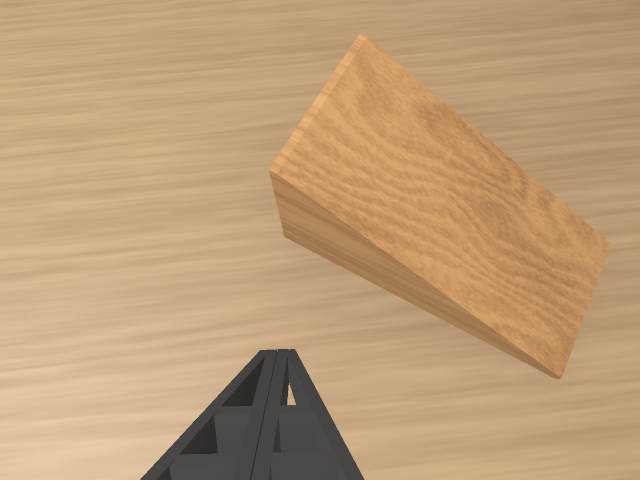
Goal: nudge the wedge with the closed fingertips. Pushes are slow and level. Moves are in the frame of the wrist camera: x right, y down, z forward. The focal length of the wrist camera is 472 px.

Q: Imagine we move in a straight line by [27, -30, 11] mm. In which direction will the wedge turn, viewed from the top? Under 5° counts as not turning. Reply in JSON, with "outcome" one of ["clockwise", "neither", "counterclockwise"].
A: {"outcome": "neither"}
